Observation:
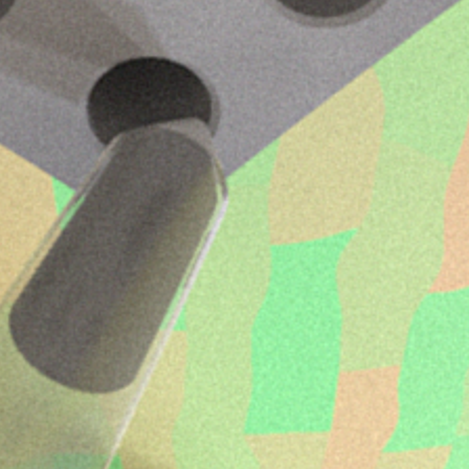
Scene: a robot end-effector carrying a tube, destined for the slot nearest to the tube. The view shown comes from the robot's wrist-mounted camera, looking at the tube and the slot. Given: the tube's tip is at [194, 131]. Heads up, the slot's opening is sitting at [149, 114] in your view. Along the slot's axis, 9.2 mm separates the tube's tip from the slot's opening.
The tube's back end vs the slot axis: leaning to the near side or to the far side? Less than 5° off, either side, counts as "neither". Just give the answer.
Near side
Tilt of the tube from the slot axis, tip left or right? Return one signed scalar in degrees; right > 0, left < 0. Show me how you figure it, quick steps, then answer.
Tip at [194, 131]
50 mm back along its center line: [116, 266]
If it were straight, that would be at [228, 292]
The difference has a component of 105.9 px left
At about 5.87 px/mm, that's 105.9 / 5.87 = 18.0 mm
Its back end leans asin(18.0 / 50) = 21° that way, so its tip points right
Answer: 21
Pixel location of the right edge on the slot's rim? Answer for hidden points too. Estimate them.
[212, 104]
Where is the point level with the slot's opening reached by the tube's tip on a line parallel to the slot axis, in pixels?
[188, 109]
